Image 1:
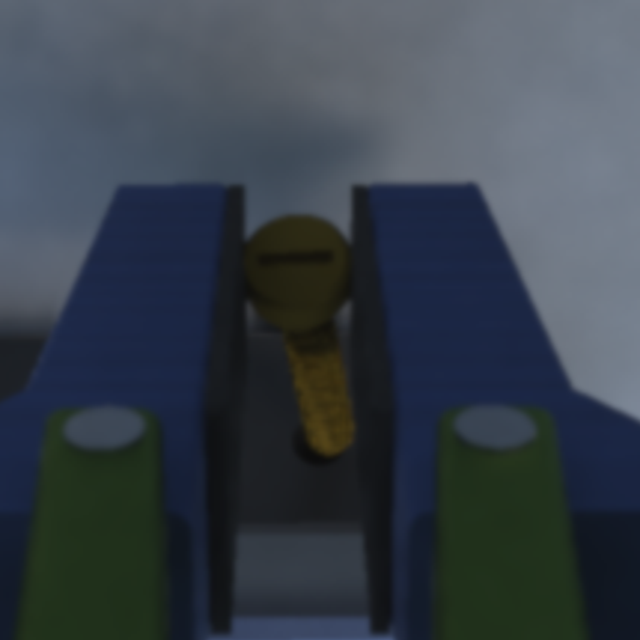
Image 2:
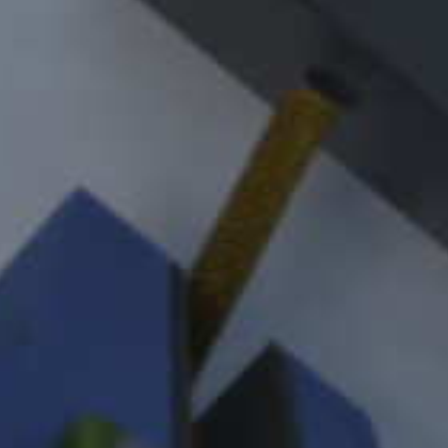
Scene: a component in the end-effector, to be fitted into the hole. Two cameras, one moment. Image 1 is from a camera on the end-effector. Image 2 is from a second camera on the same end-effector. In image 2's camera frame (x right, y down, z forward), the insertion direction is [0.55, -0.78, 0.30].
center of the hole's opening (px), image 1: (319, 440)
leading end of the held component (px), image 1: (329, 431)
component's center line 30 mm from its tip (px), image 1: (298, 276)
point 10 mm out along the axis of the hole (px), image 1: (318, 391)
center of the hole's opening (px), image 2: (332, 88)
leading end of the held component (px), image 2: (309, 103)
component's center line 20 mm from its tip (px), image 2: (204, 304)
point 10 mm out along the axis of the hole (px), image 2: (271, 179)
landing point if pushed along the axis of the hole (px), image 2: (324, 80)
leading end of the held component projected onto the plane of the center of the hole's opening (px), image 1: (329, 444)

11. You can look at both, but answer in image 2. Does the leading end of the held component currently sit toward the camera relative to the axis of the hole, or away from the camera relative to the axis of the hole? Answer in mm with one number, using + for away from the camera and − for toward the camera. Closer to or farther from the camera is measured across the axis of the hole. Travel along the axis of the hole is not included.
-0.7

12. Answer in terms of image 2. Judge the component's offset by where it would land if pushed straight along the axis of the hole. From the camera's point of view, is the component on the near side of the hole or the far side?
The near side.

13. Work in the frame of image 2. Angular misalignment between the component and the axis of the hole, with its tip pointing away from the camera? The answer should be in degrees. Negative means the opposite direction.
1

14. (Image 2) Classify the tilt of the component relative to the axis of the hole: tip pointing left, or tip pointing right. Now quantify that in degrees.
left, 6 degrees

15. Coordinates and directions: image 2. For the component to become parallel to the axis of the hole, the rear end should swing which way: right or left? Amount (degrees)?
left, 6 degrees

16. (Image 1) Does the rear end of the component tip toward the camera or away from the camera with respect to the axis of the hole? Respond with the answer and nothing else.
toward

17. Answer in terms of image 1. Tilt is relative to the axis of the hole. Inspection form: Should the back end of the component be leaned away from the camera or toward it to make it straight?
The back end should be leaned 3° away from the camera.
